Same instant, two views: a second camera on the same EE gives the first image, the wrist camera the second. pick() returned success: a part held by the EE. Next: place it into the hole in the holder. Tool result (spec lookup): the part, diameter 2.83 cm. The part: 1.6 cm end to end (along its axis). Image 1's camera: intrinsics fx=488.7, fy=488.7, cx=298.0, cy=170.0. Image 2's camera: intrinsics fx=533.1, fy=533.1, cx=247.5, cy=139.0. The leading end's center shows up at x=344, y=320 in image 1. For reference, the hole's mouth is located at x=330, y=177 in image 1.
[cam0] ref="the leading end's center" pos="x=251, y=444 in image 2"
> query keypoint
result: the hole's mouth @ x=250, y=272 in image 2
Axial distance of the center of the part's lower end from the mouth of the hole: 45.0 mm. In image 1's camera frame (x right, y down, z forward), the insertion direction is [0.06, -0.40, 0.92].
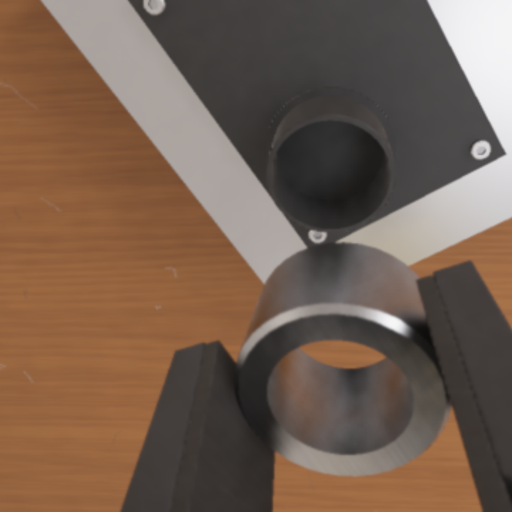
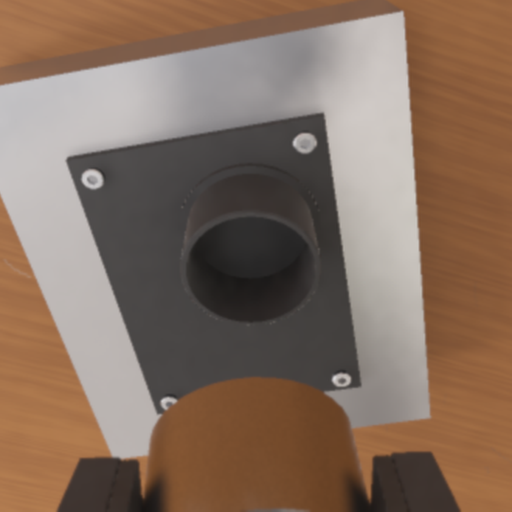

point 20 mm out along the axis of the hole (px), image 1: x=330, y=218
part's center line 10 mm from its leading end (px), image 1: x=341, y=365
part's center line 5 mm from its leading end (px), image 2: x=254, y=482
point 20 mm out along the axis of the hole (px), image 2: x=251, y=339
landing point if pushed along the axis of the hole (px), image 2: x=249, y=252
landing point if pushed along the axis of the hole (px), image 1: x=339, y=195
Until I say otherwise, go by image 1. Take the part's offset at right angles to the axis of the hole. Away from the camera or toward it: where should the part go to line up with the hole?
Toward it
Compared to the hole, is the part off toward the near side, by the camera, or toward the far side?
Toward the far side, 4.9 mm.
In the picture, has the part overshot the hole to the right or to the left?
It has overshot to the right.
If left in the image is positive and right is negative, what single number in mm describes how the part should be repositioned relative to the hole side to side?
+2.0 mm
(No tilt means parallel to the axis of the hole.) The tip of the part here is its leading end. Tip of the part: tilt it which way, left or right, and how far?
4° to the left
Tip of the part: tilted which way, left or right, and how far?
4° to the right
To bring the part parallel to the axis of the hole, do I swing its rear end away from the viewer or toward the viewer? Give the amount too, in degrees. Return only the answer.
3 degrees away
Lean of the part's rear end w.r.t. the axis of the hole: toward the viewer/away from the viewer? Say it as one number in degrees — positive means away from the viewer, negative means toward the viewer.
-3
